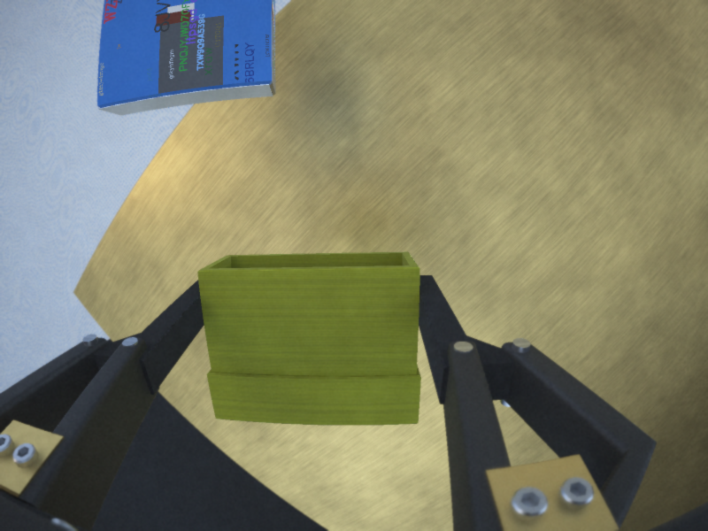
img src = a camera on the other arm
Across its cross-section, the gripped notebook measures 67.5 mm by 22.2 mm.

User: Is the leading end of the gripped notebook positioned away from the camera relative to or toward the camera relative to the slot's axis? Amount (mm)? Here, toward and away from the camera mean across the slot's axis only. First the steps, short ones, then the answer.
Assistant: Leading end at [186, 99], slot at [309, 260]
Gap along the axis ≈ 62.9 mm
Pushed straight in, it lands at [193, 262]
Its miss has a component of 6.9 px away from the camera
Scale that way ≈ 0.49 px/mm
Offset = 6.9 / 0.49 = 14.1 mm
Answer: 14.1 mm away
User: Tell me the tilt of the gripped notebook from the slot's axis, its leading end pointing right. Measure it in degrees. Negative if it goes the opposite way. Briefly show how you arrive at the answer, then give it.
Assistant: Leading end at [186, 99]
30 mm back along its center line: [188, 28]
If it were straight, that would be at [190, 29]
The difference has a component of 1.8 px left
At about 2.48 px/mm, that's 1.8 / 2.48 = 0.7 mm
Its back end leans asin(0.7 / 30) = 1° that way, so its leading end points right
Answer: 1
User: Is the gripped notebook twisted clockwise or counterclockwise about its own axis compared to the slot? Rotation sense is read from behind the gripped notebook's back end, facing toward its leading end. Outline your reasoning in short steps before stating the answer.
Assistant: Across its leading end, its midline runs from [111, 112] to [272, 90]
Matched to the slot, that would run from [118, 113] to [270, 87]
So it's rolled about 9° counterclockwise
Answer: counterclockwise
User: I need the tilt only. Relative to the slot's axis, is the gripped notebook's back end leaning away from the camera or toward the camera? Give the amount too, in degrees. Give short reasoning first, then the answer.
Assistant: If it were straight, the gripped notebook would be seen about 104° from end-on
It's seen about 102° from end-on
Its back end leans 104 - 102 = 2° toward the camera, so its leading end points away from the camera
Answer: 2 deg toward
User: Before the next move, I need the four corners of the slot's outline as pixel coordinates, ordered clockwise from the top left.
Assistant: [208, 268], [230, 256], [402, 253], [409, 265]
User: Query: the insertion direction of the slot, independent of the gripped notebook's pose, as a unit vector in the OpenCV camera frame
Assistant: [0.02, 0.98, 0.20]
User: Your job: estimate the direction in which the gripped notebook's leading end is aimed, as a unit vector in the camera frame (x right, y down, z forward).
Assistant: [0.03, 0.97, 0.24]
